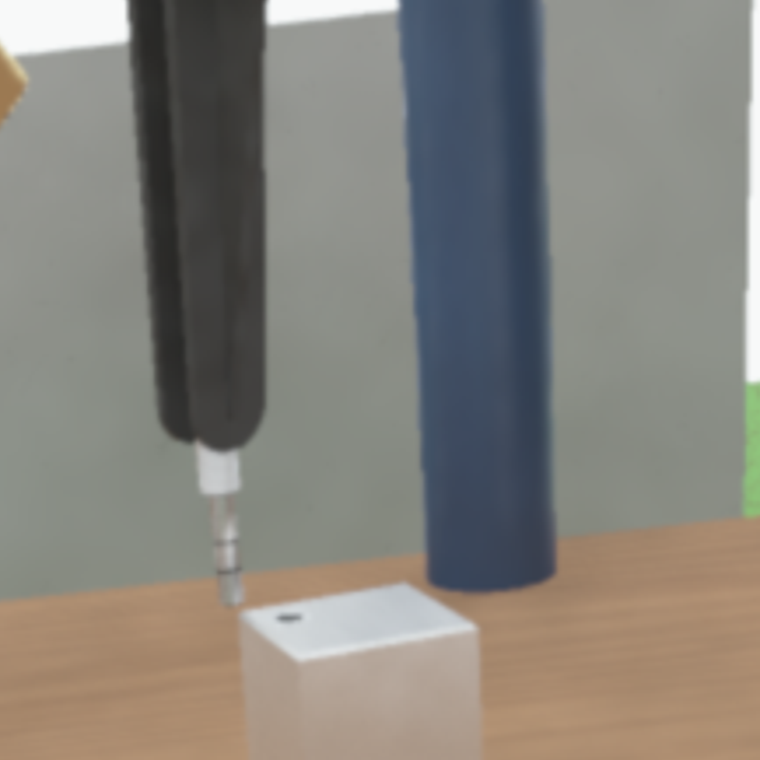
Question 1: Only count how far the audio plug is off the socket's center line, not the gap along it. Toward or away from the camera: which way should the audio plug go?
Toward the camera
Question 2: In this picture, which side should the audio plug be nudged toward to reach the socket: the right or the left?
It should be nudged toward the right.
